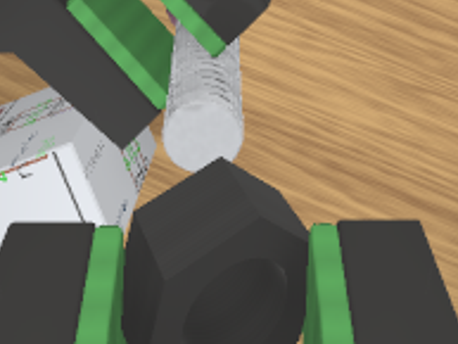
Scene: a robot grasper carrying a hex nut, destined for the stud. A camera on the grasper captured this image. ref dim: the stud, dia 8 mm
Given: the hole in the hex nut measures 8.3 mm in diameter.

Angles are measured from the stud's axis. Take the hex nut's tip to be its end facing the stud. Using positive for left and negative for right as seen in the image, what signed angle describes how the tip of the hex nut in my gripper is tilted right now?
25.6°
